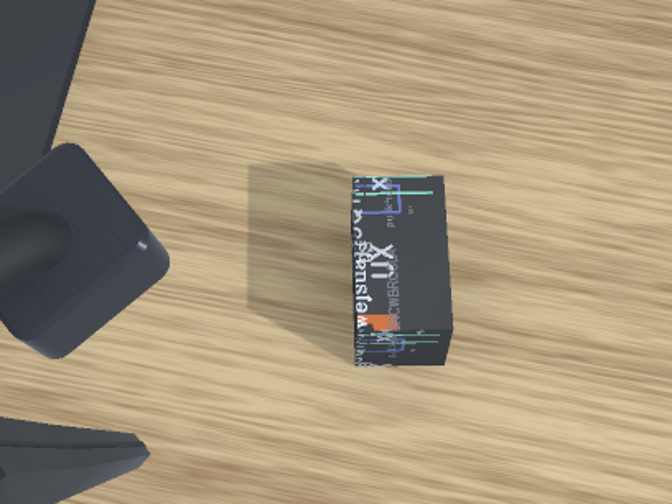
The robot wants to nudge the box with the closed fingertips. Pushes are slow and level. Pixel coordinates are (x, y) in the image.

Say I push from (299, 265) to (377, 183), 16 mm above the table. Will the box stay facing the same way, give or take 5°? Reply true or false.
false
